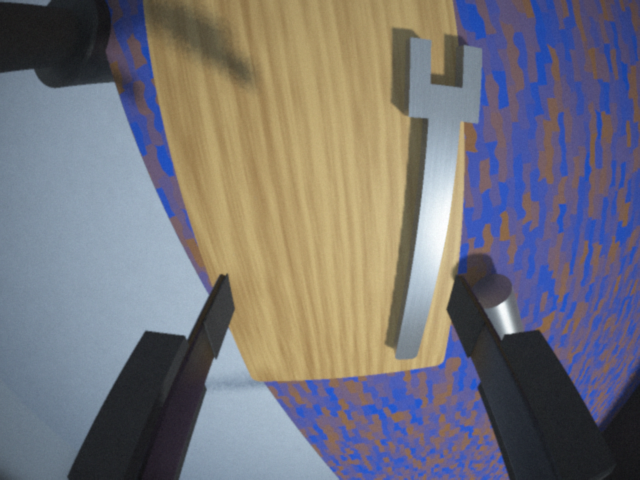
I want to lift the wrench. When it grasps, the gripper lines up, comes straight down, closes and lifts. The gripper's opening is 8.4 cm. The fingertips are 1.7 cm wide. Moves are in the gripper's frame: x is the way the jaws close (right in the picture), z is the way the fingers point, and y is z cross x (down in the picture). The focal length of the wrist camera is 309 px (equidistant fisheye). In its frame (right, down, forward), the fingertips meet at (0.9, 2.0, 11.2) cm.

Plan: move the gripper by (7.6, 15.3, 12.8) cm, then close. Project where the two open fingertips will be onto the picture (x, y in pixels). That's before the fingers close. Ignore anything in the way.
(366, 338) and (445, 334)

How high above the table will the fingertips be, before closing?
0.5 cm

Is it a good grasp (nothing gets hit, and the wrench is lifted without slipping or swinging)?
No

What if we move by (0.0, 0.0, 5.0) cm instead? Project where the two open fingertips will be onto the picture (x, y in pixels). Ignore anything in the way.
(257, 233) and (419, 234)

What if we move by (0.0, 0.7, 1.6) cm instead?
(243, 282) and (435, 283)

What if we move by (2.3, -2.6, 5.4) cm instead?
(301, 183) and (464, 187)
